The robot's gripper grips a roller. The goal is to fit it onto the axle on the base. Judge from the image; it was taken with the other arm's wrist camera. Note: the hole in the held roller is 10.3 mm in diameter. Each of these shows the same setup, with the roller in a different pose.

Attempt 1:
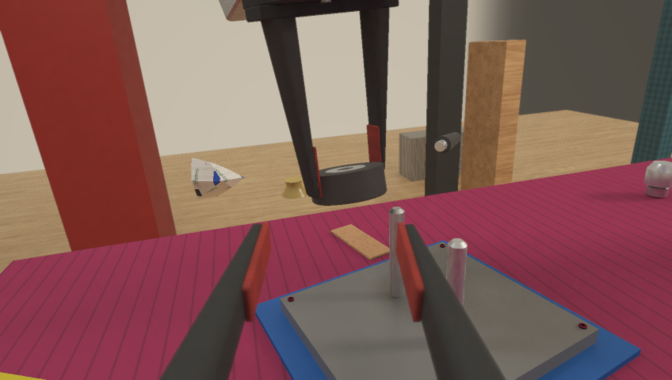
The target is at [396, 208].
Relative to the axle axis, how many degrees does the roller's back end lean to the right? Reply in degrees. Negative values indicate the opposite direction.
-6.5
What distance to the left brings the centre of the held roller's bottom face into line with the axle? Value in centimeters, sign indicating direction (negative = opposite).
-2.76
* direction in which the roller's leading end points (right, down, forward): [0.15, 0.97, 0.16]
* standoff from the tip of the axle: 0.48 cm

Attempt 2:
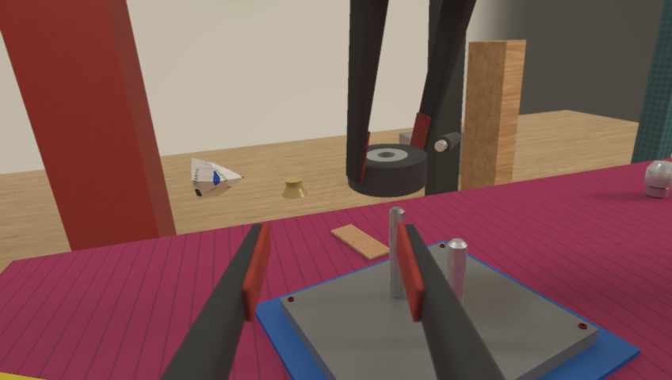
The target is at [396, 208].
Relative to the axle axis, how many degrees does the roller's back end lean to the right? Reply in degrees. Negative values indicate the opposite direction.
+0.3
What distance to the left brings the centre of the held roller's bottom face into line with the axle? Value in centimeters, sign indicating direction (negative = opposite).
-0.57
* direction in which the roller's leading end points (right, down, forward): [0.06, 0.92, 0.38]
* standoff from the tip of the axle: 1.37 cm

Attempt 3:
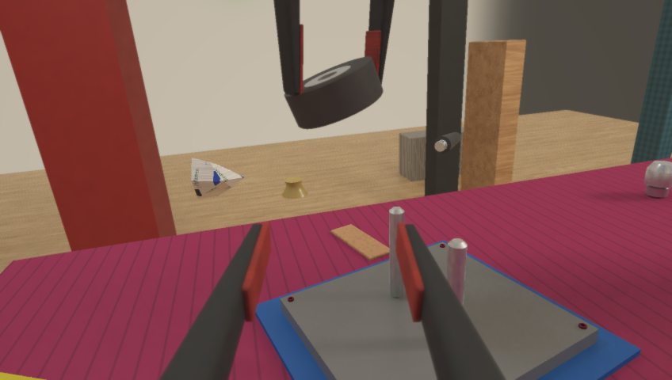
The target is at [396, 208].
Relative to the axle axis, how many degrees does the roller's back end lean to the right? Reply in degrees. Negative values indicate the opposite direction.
-18.6
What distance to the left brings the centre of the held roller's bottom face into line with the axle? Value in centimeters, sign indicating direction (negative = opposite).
-2.86
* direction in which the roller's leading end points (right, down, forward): [0.38, 0.84, 0.39]
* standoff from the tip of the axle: 6.15 cm

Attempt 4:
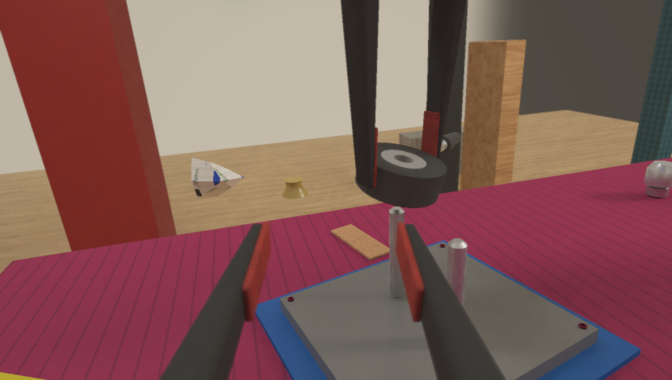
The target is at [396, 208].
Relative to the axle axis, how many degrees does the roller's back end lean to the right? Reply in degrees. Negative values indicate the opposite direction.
+13.7
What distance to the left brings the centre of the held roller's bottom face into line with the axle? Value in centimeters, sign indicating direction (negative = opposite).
-0.04
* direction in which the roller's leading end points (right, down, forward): [-0.17, 0.88, 0.44]
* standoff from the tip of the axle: 1.71 cm

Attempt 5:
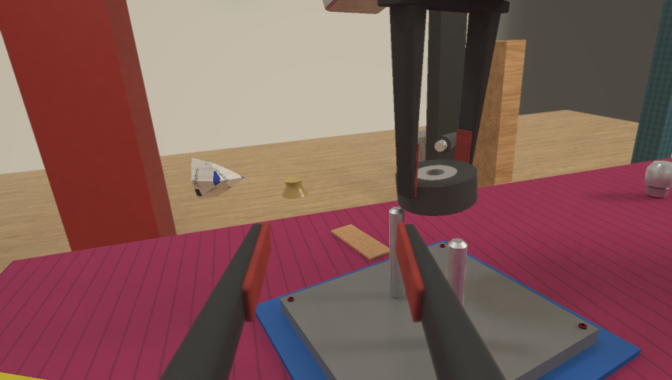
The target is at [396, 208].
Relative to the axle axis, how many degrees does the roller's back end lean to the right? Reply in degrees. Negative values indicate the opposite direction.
-4.8
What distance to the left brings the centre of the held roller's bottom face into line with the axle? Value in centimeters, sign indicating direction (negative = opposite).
+2.29
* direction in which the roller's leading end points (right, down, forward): [0.14, 0.92, 0.36]
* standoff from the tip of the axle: 0.27 cm

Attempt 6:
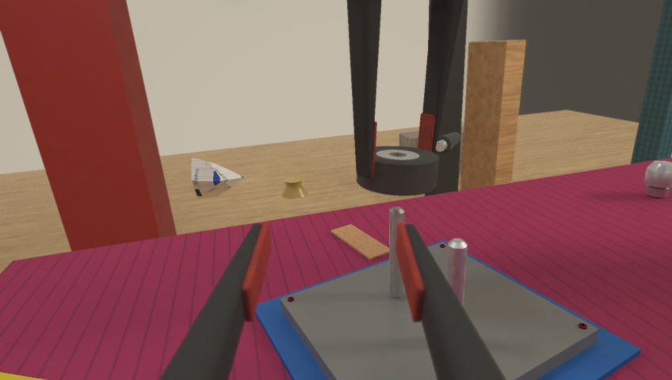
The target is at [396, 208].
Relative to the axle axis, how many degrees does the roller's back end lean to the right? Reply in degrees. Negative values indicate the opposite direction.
+4.3
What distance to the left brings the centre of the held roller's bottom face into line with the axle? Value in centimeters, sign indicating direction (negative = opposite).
-0.05
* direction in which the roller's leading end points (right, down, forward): [-0.02, 0.95, 0.32]
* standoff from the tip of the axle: 1.43 cm

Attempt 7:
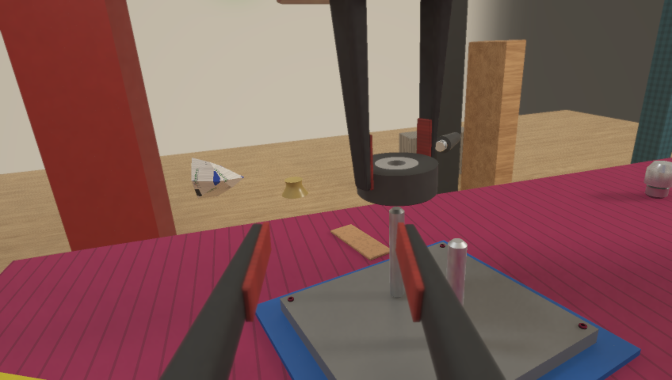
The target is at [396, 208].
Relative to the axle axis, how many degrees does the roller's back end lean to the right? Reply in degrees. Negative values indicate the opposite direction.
0.0
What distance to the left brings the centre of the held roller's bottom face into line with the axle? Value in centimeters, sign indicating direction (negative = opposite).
0.00
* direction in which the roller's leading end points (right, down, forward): [0.06, 0.94, 0.35]
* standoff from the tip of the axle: 1.04 cm

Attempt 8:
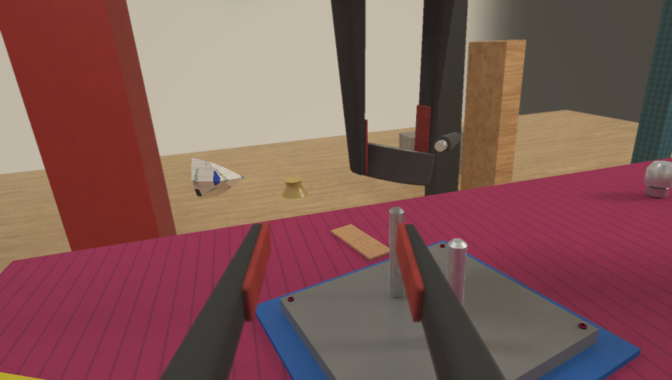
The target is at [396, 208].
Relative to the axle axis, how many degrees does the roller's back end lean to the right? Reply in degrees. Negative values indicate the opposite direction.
+11.2
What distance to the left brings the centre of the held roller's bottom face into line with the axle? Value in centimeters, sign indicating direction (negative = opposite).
-0.38
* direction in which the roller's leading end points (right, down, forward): [-0.17, 0.97, 0.15]
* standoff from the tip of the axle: 1.76 cm
